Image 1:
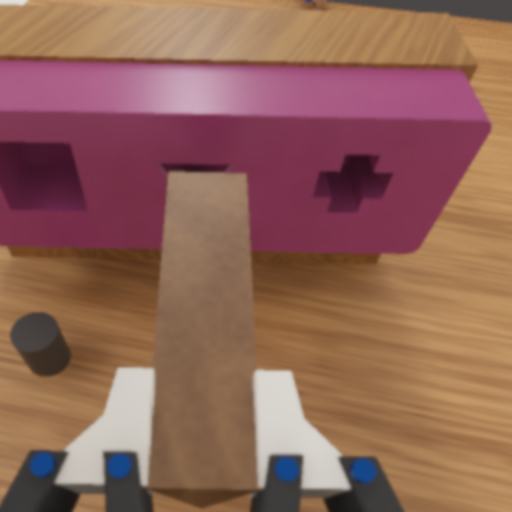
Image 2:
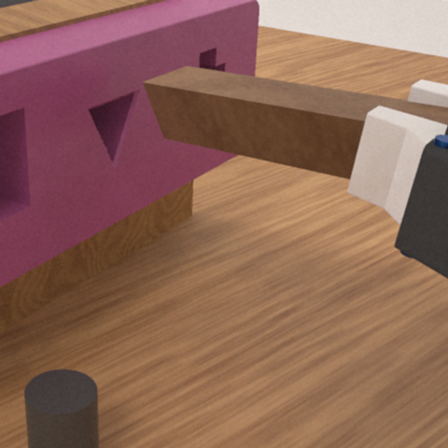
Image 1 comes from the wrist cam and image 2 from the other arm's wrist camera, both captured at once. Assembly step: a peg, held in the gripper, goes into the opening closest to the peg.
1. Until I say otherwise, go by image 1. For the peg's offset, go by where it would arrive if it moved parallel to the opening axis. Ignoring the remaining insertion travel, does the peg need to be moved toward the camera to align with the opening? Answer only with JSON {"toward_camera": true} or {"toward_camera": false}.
{"toward_camera": false}

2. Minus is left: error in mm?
4.3 mm

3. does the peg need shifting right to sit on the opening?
no
